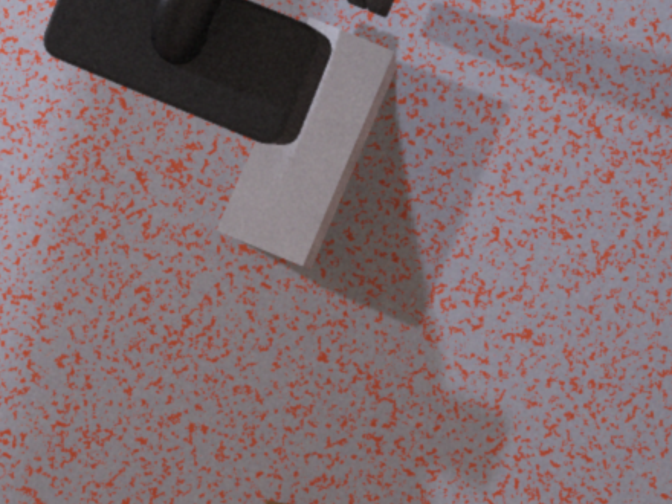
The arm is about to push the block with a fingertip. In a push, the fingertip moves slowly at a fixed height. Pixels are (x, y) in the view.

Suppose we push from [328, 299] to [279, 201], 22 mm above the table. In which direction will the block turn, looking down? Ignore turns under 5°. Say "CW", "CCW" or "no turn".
CW
